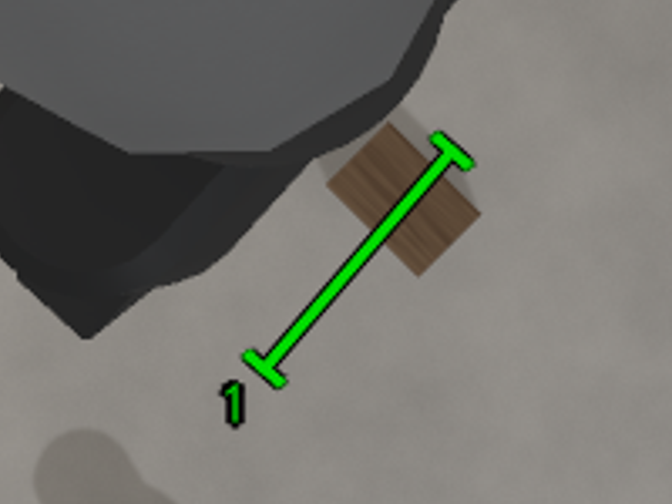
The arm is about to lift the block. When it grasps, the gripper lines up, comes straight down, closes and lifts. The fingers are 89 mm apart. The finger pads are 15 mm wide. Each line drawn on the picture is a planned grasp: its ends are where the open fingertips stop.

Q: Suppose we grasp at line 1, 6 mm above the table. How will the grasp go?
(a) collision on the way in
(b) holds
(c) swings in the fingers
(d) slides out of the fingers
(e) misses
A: b
